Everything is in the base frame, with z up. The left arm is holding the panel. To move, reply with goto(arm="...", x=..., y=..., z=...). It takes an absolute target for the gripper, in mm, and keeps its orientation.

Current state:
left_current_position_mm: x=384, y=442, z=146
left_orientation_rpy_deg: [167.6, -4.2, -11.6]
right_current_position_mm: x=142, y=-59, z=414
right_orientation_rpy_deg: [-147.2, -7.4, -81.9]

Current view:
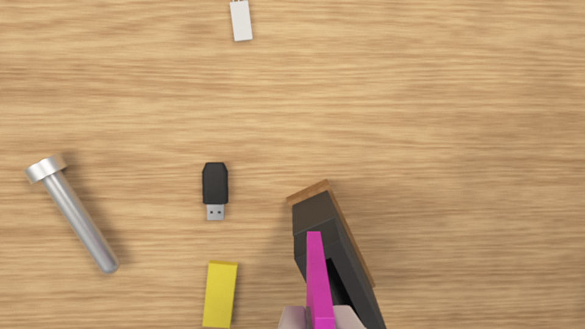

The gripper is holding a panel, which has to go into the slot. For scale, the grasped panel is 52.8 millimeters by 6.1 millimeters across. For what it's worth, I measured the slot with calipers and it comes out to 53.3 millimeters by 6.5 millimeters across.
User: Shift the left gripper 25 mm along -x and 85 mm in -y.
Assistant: goto(arm="left", x=359, y=357, z=146)
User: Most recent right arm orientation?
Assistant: [-147.2, -7.4, -81.9]
